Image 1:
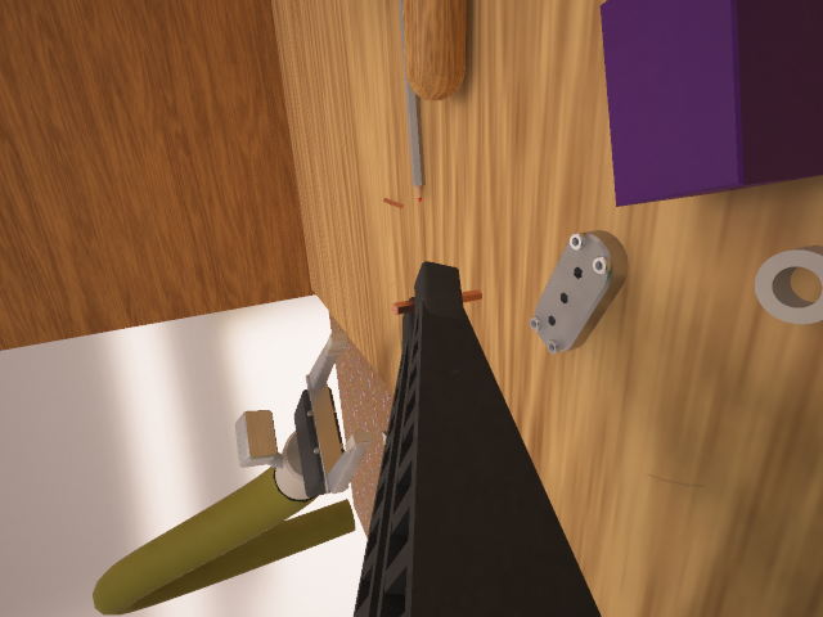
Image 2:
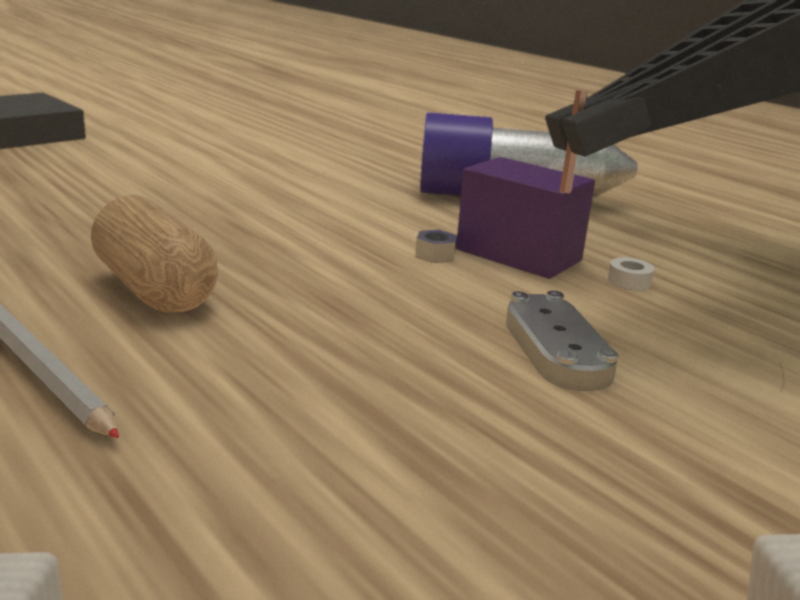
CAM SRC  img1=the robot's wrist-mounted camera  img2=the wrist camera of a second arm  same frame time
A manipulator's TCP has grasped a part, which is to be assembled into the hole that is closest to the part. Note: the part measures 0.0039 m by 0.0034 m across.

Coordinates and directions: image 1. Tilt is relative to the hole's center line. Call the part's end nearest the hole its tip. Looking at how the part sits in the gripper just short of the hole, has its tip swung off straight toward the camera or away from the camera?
Its tip has swung 9° away from the camera.
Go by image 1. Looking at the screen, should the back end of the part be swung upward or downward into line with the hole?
downward
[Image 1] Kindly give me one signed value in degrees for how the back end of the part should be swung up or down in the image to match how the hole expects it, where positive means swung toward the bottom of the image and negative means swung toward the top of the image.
+2°
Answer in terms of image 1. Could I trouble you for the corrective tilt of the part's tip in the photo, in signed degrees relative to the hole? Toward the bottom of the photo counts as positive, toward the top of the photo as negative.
-2°
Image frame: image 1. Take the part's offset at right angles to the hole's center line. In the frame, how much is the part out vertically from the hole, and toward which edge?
0.7 mm, toward the bottom edge
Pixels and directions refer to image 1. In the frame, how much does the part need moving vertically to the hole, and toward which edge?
0.7 mm, toward the top edge
